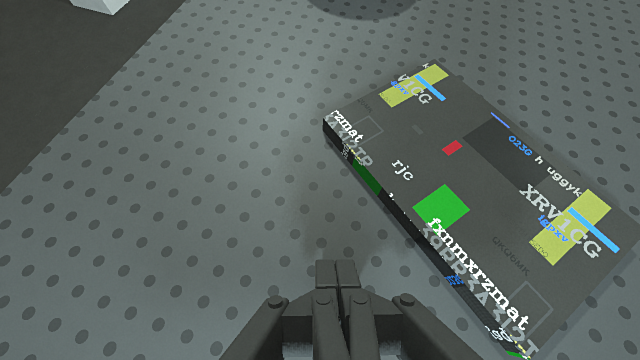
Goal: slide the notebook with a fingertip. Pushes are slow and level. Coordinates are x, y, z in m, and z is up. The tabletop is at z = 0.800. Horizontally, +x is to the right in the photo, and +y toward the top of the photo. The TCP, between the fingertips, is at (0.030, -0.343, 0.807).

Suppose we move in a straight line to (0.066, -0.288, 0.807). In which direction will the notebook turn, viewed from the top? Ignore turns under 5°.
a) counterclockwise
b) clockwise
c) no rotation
b
